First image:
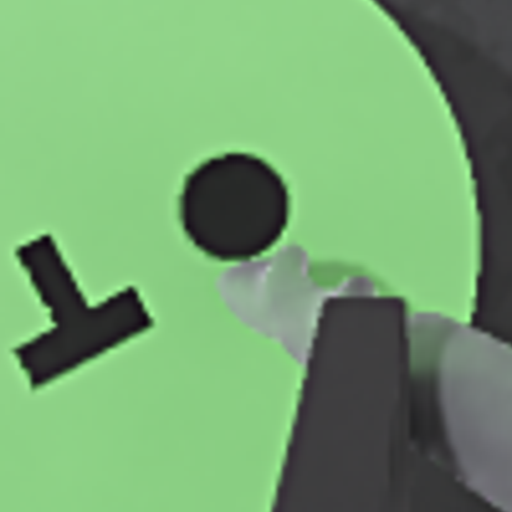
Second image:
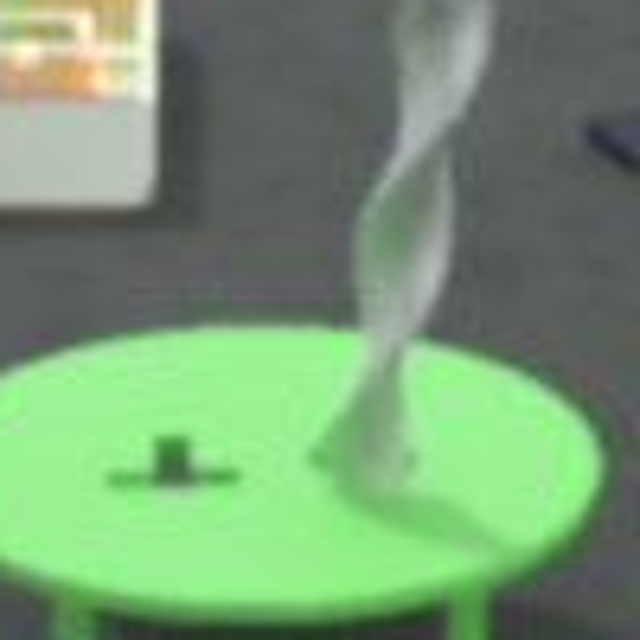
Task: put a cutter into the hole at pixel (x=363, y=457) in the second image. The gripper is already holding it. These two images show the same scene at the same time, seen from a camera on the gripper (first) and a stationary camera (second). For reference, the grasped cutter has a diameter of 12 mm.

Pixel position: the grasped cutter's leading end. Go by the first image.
[261, 278]
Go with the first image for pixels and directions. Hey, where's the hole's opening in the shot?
[235, 208]
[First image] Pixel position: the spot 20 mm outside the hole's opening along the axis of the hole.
[242, 229]
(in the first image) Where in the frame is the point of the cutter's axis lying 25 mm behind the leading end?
[309, 307]
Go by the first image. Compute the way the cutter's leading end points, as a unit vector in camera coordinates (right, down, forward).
[-0.29, -0.02, 0.96]
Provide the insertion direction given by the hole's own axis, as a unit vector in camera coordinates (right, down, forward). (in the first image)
[-0.13, -0.04, 0.99]
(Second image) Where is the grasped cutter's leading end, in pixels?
[358, 477]
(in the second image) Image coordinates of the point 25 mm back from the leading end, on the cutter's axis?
[391, 302]
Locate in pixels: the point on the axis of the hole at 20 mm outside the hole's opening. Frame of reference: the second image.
[364, 314]
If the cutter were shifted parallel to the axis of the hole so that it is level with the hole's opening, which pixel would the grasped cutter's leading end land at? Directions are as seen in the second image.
[358, 487]
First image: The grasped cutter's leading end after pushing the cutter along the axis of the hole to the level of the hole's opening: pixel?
[261, 277]
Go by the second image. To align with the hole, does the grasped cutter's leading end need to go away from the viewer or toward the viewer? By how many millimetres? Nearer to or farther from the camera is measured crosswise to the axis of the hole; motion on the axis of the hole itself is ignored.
9 mm away
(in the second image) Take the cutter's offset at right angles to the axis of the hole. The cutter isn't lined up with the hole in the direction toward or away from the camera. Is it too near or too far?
Too near
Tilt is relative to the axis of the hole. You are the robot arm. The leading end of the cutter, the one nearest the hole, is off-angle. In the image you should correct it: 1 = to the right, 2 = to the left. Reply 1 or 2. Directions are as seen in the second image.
1
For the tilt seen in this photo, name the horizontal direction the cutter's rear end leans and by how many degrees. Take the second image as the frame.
Right, 9°
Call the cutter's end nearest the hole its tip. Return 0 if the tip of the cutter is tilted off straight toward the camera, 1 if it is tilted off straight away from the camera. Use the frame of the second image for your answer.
1
